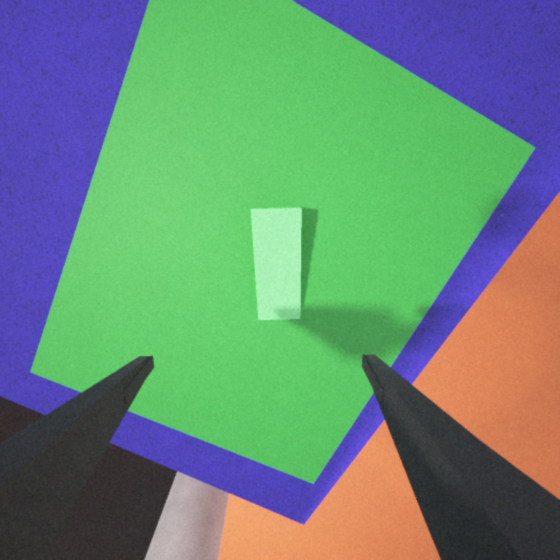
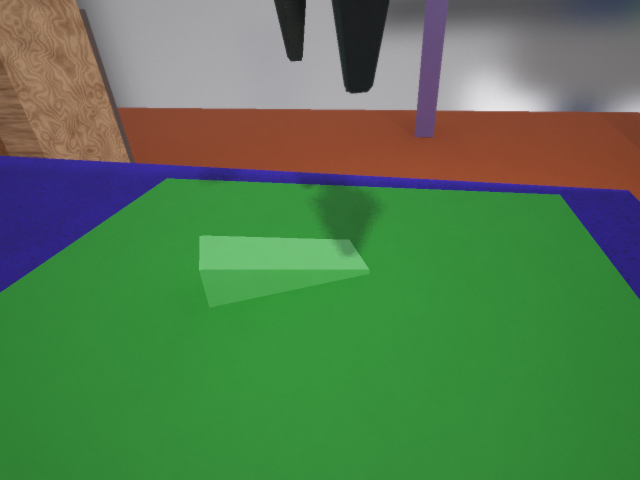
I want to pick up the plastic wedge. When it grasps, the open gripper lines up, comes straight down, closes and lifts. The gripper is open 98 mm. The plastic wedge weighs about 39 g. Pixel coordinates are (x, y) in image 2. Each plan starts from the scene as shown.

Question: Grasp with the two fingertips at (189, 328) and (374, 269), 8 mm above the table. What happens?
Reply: The fingers miss it, and close on air.

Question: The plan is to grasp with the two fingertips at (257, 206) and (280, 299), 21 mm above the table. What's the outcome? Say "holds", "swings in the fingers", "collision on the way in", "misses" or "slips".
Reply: misses

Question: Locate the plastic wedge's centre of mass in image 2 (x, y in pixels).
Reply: (265, 264)

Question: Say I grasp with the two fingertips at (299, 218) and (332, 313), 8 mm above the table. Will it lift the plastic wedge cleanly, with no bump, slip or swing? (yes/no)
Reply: yes

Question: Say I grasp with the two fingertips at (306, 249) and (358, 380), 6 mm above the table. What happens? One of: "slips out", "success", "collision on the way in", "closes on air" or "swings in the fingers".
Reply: collision on the way in

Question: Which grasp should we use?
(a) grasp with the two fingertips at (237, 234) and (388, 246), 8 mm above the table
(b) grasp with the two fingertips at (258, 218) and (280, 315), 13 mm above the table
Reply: (b)

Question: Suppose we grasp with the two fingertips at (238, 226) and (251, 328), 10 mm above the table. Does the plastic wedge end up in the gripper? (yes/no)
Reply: yes

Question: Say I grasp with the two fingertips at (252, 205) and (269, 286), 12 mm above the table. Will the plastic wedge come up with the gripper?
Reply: Yes

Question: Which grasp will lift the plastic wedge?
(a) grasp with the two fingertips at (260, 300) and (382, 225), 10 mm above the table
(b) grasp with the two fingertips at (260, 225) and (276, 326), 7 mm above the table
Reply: (b)

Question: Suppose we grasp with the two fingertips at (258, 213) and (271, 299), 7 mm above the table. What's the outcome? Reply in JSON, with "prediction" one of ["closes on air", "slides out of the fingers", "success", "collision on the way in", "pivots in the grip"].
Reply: {"prediction": "success"}
